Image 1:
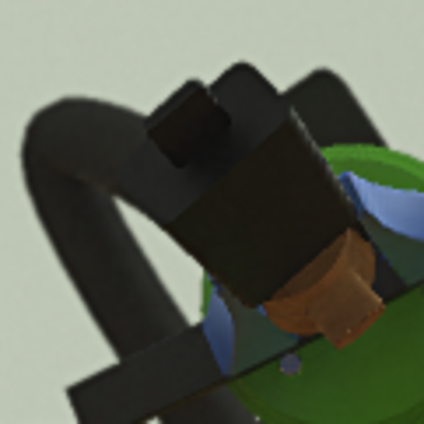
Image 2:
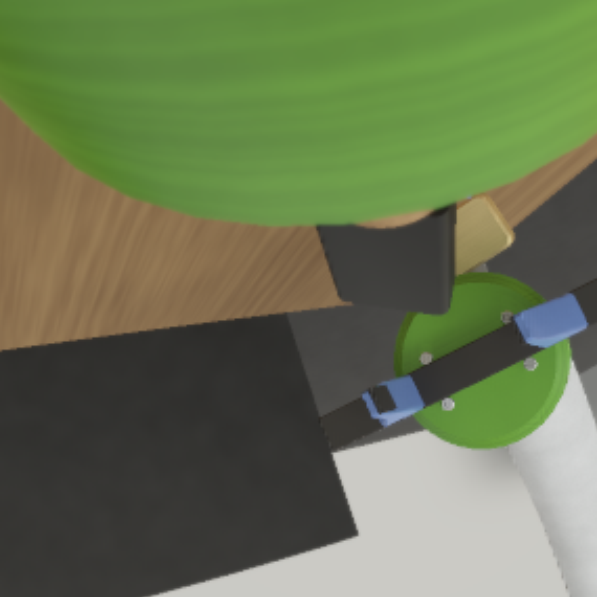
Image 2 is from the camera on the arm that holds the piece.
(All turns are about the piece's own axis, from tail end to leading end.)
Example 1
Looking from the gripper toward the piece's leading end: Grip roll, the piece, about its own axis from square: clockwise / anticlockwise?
Clockwise
